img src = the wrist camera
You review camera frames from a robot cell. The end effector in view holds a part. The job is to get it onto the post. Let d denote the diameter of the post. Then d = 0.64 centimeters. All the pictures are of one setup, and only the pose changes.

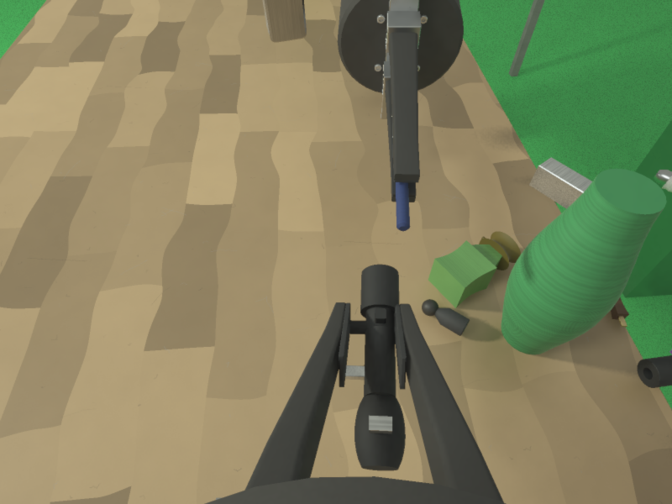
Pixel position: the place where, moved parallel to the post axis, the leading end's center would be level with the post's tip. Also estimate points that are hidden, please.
[380, 227]
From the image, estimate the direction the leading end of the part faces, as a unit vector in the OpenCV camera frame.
[0.06, -0.84, 0.54]
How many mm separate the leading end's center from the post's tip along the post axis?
25 mm

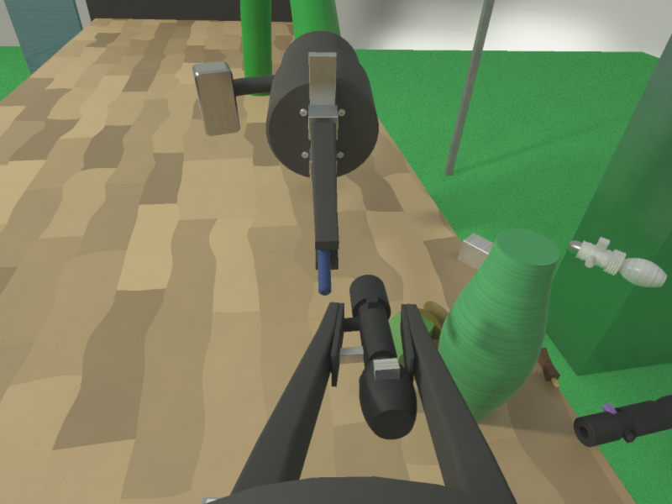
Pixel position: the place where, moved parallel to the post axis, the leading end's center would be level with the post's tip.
[366, 280]
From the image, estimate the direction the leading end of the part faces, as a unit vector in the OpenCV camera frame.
[-0.04, -0.44, 0.89]
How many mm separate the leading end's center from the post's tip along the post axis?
6 mm

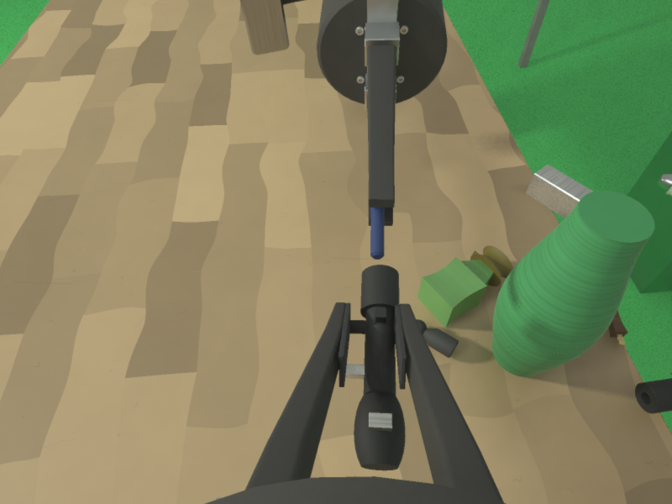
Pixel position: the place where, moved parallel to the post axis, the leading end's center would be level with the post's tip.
[380, 258]
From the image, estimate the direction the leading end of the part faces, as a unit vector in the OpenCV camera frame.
[0.06, -0.82, 0.57]
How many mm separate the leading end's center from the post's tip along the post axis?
8 mm

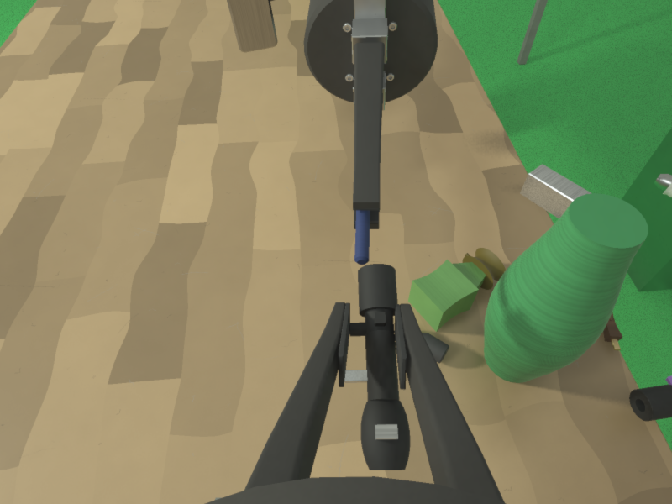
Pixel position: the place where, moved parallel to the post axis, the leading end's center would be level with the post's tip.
[376, 265]
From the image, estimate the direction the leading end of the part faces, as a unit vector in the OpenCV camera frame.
[-0.01, -0.91, 0.42]
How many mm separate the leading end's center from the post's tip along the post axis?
3 mm

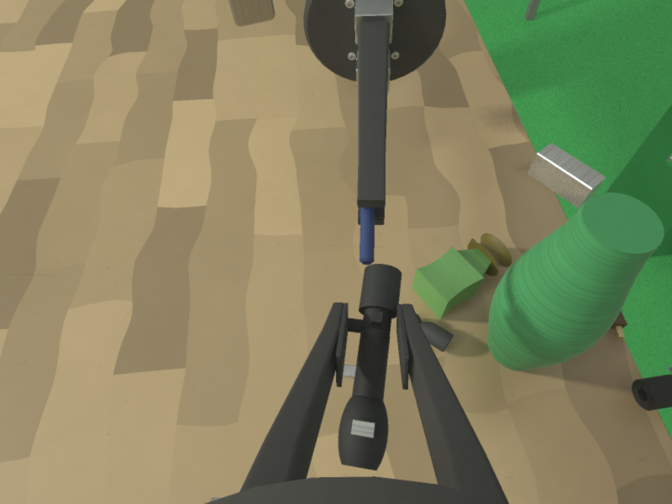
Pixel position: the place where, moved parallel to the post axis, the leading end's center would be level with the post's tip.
[383, 269]
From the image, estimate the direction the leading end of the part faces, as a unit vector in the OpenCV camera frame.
[0.16, -0.89, 0.43]
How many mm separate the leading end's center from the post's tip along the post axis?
1 mm

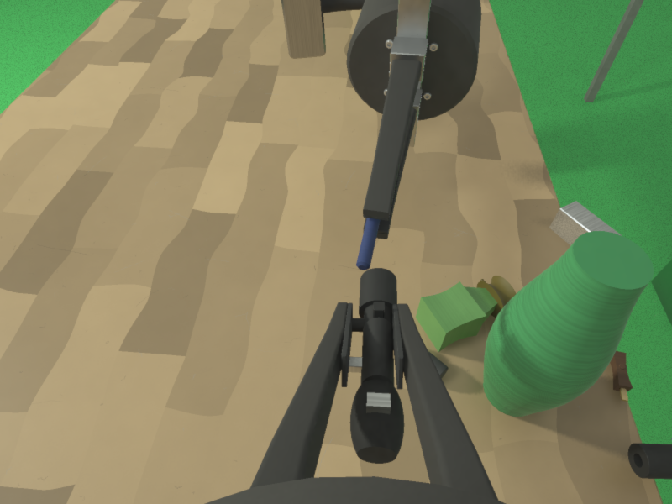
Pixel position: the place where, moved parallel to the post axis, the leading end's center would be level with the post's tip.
[379, 275]
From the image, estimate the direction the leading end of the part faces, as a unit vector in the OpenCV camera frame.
[0.08, -0.67, 0.73]
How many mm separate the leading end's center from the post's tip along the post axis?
2 mm

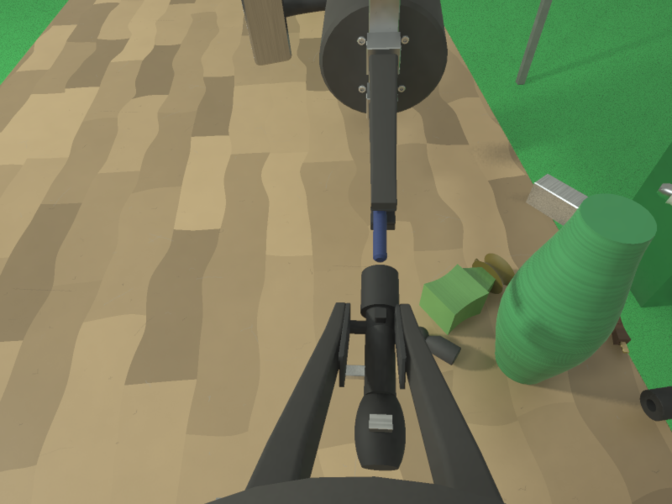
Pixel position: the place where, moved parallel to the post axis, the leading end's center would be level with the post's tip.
[379, 260]
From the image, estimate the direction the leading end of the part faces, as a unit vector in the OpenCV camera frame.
[0.06, -0.83, 0.56]
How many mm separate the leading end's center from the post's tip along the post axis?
7 mm
